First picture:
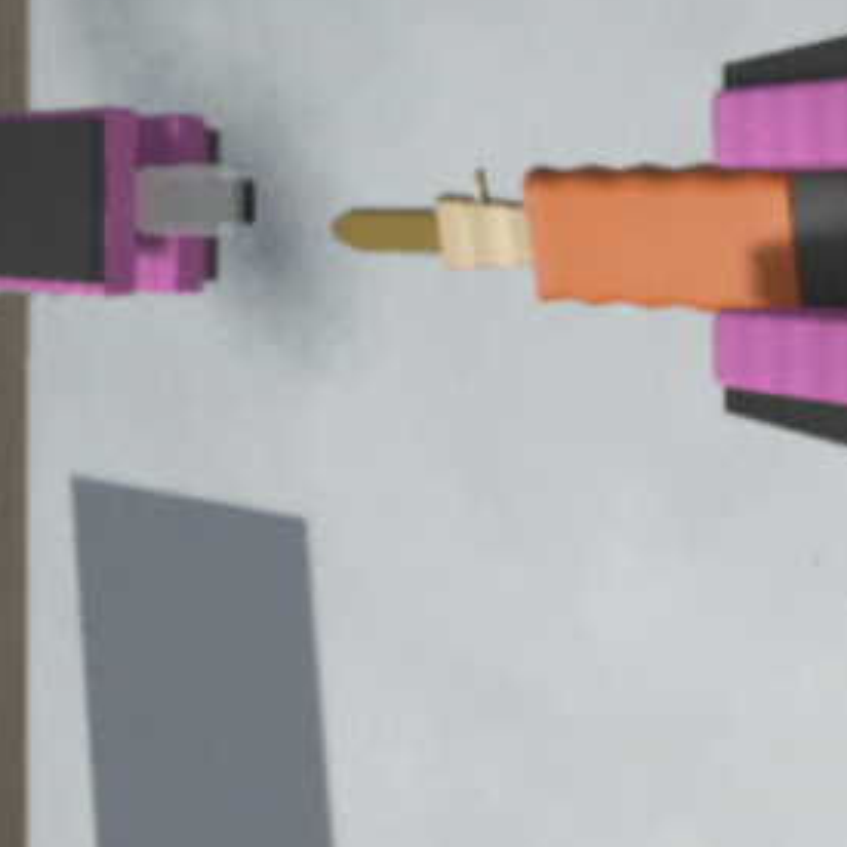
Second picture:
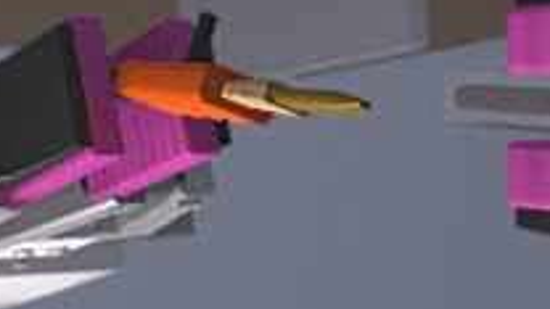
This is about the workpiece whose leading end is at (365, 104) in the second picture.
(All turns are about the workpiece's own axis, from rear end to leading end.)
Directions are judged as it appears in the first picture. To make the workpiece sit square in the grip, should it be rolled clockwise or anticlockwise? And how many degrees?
17° clockwise

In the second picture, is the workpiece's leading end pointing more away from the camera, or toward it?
toward
